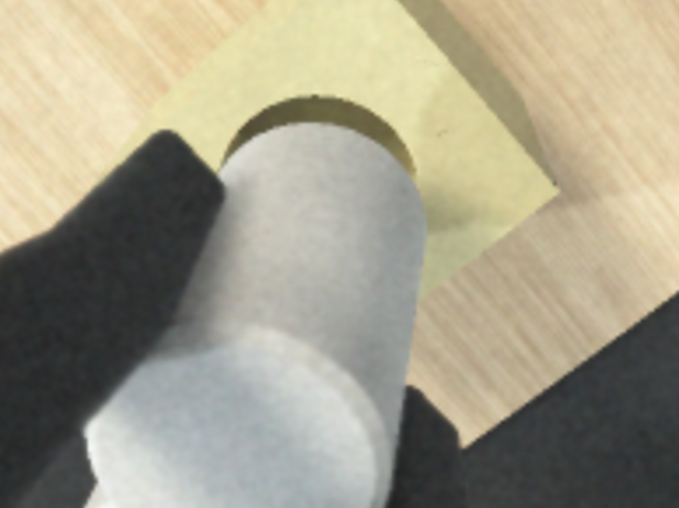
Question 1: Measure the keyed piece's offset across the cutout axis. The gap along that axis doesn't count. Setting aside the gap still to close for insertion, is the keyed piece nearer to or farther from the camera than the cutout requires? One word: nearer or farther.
nearer
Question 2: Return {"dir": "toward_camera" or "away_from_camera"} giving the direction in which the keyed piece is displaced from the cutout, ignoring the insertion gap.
{"dir": "toward_camera"}
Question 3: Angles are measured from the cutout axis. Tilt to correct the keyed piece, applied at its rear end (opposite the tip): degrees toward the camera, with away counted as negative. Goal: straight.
5°
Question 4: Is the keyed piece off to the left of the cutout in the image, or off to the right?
It's off to the right.
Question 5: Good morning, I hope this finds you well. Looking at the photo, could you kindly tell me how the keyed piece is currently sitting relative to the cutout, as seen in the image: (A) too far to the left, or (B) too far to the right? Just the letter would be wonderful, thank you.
B
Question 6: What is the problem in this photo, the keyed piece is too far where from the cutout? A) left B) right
B
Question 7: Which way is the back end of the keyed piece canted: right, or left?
It's canted left.
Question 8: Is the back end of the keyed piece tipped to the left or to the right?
left
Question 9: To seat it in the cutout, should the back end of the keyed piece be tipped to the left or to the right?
right
